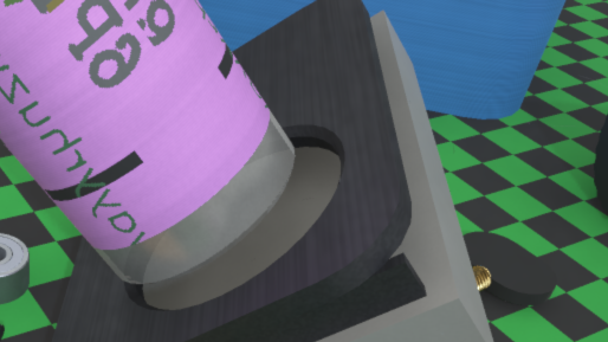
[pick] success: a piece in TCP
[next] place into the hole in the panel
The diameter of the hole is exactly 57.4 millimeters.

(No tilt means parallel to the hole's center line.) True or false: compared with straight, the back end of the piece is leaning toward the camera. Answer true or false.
false

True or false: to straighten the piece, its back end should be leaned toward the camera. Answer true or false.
true

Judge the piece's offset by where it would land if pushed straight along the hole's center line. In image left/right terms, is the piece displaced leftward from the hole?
Yes

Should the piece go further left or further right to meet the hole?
right

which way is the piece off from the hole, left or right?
left

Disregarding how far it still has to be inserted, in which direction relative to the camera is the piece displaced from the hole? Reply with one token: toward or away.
away
